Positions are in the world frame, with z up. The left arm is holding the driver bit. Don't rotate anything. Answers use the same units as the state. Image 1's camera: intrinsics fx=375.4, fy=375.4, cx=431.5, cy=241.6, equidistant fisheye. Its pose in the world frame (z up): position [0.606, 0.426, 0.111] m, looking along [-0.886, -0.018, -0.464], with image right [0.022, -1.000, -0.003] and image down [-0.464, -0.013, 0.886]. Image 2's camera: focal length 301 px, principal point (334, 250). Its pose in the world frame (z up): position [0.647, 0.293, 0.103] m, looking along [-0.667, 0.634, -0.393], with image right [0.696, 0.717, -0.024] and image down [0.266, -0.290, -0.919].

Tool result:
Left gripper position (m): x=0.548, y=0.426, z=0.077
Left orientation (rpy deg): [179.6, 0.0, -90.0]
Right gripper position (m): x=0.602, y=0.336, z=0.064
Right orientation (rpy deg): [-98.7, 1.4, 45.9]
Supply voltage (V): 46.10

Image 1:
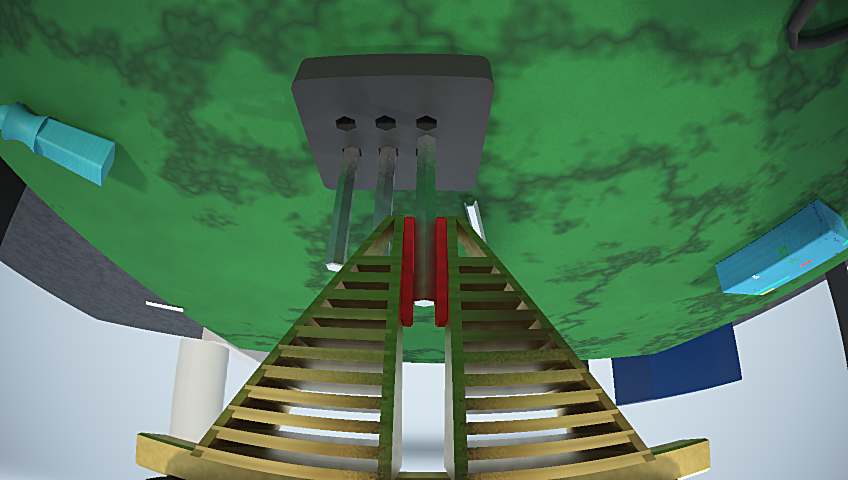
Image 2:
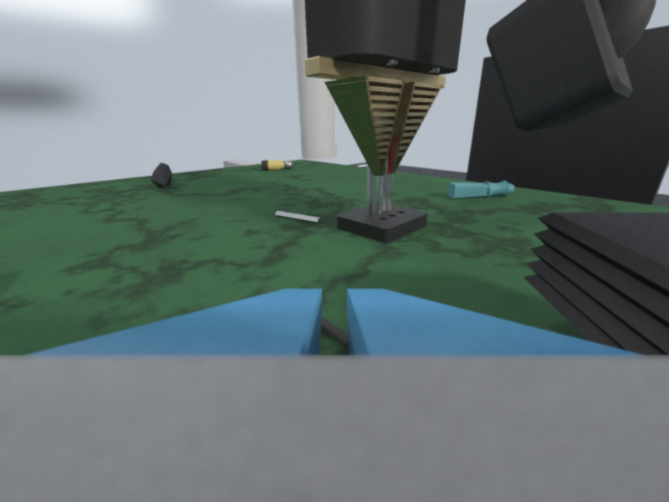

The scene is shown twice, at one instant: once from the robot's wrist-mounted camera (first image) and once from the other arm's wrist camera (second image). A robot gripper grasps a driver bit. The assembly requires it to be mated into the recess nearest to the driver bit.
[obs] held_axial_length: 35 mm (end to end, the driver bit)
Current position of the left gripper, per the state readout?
x=0.548, y=0.426, z=0.077
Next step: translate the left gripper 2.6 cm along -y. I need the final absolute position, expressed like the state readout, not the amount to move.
x=0.548, y=0.400, z=0.077
